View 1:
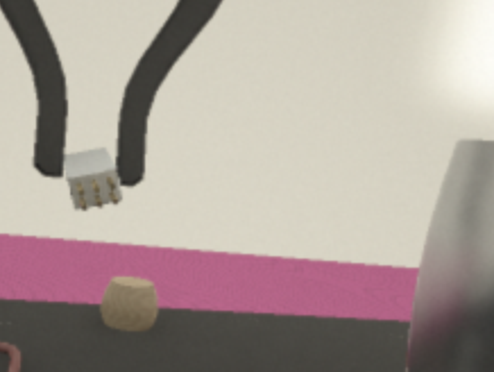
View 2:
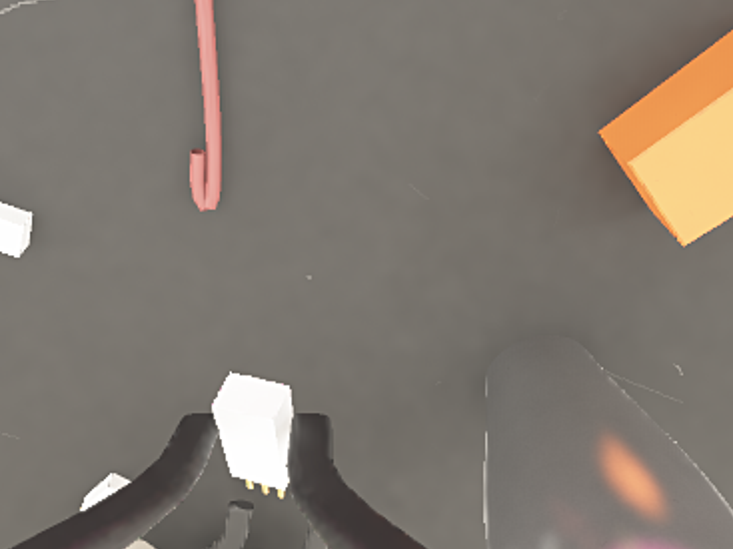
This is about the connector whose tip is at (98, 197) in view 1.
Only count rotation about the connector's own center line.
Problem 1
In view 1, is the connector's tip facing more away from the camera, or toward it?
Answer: toward
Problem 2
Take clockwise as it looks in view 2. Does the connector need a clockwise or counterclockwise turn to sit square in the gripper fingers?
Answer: counterclockwise
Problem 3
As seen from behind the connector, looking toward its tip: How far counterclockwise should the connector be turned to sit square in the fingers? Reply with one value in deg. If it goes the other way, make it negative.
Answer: 18
